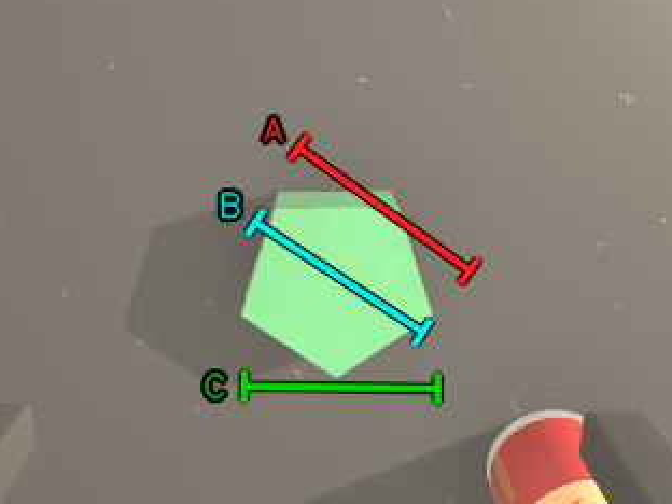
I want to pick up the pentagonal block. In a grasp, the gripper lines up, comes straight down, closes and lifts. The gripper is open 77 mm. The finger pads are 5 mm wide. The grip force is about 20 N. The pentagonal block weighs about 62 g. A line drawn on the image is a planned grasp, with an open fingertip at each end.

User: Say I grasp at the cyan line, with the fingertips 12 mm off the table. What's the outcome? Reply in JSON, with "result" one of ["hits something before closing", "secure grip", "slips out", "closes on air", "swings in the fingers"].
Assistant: {"result": "secure grip"}
